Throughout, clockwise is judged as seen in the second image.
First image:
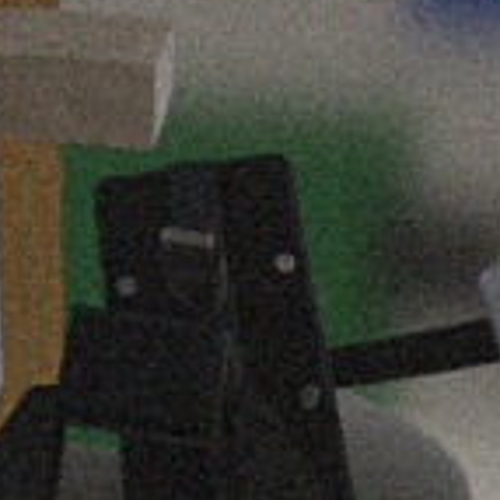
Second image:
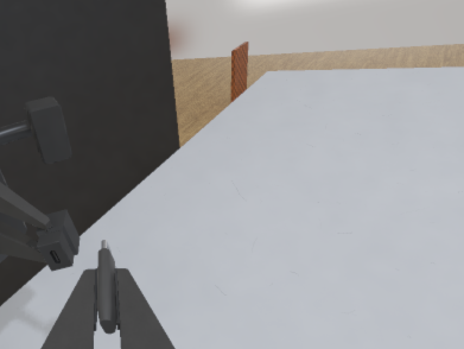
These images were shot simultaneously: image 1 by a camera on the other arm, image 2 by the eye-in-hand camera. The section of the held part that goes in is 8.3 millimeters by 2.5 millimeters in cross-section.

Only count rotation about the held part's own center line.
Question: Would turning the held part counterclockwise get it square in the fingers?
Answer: No
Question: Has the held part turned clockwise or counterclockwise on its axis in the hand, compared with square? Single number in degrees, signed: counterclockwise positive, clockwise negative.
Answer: 19
